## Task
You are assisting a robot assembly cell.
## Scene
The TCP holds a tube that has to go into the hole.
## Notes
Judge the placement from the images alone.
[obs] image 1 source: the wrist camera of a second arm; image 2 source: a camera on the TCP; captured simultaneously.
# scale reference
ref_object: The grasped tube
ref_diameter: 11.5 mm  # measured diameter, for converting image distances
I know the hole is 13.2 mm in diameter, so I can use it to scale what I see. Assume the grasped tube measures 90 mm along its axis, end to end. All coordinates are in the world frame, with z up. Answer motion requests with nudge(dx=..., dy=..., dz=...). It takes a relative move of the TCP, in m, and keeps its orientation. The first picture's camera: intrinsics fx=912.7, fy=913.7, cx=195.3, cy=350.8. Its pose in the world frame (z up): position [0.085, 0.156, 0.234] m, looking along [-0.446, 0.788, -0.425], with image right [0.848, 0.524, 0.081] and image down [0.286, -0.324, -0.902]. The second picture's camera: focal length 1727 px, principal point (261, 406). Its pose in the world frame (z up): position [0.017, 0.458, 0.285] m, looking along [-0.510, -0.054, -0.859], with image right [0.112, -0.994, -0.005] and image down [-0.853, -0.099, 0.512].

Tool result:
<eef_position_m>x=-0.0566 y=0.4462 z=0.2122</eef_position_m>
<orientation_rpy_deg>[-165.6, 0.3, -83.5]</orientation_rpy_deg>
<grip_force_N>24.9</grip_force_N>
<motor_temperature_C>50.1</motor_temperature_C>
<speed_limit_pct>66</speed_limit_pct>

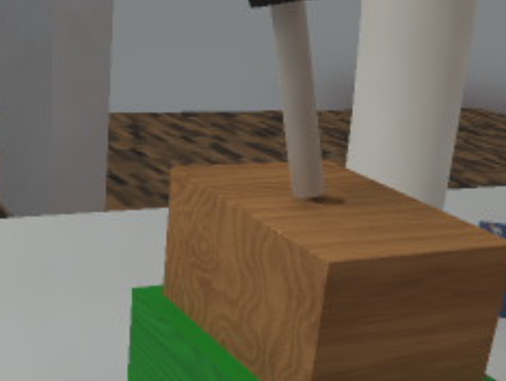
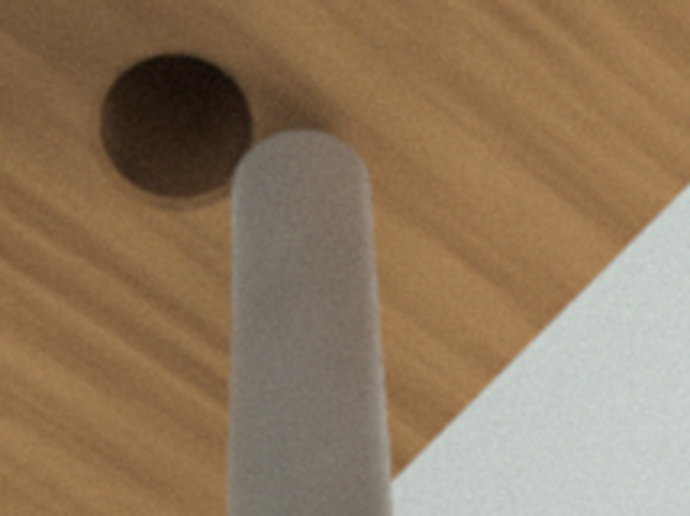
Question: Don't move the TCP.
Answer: nudge(dx=0.0000, dy=0.0000, dz=0.0000)
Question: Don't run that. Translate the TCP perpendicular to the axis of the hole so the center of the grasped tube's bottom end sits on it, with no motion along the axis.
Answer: nudge(dx=0.0019, dy=0.0109, dz=0.0000)
